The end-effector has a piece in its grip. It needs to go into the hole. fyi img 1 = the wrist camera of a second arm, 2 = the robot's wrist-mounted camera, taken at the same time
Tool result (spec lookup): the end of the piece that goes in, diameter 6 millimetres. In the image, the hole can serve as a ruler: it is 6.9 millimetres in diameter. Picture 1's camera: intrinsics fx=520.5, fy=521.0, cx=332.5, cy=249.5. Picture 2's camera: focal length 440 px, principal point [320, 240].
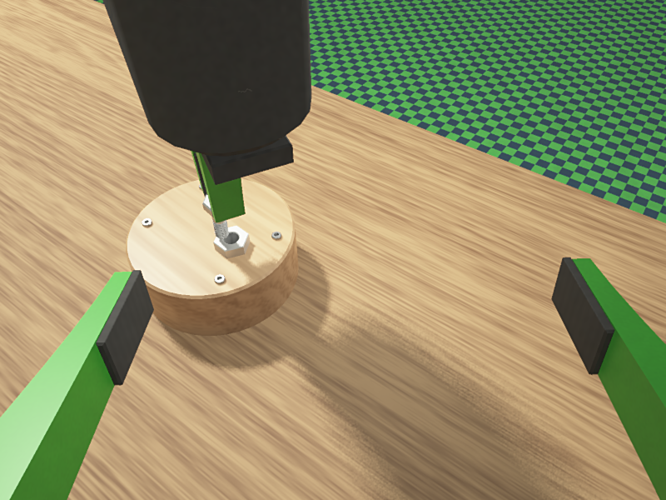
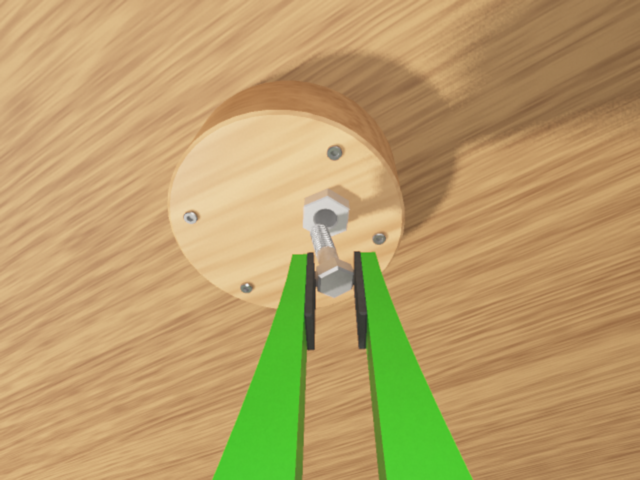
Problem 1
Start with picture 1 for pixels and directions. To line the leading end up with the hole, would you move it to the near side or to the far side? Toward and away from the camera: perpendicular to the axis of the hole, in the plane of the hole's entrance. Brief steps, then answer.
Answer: Picture 1: leading end at [222, 233], hole at [231, 237]
Picture 2: leading end at [319, 231], hole at [325, 219]
Let g be the gap along the axis, d the offset away from picture 1's camera, and s the offset to the right in picture 1
s ≈ -3.3 mm
In picture 1 it looks 2.5 mm out along the axis: 0.7 g + 0.71 d + 0.01 s = 2.5
In picture 2 it looks -1.8 mm across the axis (right is positive): -1.0 d + 0.06 s = -1.8
Solving: g = 2.0 mm, d = 1.6 mm
Answer: near side
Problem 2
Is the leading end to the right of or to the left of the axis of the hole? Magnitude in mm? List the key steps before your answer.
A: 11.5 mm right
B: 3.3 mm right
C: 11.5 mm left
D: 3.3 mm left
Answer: Leading end at [222, 233], hole at [231, 237]
Gap along the axis ≈ 2.0 mm
Pushed straight in, it lands at [222, 236]
Its miss has a component of 7.9 px left
Scale that way ≈ 2.36 px/mm
Offset = 7.9 / 2.36 = 3.3 mm
Answer: D
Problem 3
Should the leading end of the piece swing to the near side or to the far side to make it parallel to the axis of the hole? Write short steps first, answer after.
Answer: If it were straight, the piece would be seen about 45° from end-on
It's seen about 33° from end-on
Its rear end leans 45 - 33 = 12° to the near side, so its leading end points to the far side
Answer: near side
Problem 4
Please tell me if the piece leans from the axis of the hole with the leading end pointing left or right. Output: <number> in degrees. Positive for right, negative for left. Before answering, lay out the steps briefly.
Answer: Leading end at [222, 233]
10 mm back along its center line: [219, 220]
If it were straight, that would be at [218, 216]
The difference has a component of 0.8 px right
At about 2.47 px/mm, that's 0.8 / 2.47 = 0.3 mm
Its rear end leans asin(0.3 / 10) = 2° that way, so its leading end points left
Answer: -2
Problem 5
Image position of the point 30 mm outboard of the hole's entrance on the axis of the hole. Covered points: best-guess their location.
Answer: [219, 184]
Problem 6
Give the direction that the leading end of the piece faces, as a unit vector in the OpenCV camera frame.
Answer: [-0.09, 0.51, 0.86]
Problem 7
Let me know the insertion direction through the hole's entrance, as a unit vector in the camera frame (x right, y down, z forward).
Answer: [0.01, 0.67, 0.74]
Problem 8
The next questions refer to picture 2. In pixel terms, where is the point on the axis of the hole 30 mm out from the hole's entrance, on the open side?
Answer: [322, 285]
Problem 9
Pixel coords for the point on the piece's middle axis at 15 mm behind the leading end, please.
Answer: [329, 261]
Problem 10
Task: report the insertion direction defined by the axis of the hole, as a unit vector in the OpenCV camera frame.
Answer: [0.04, -0.58, 0.81]
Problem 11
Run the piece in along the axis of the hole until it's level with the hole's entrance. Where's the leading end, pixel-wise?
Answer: [319, 227]
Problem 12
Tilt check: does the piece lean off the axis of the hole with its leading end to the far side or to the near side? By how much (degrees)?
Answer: far side, 1°
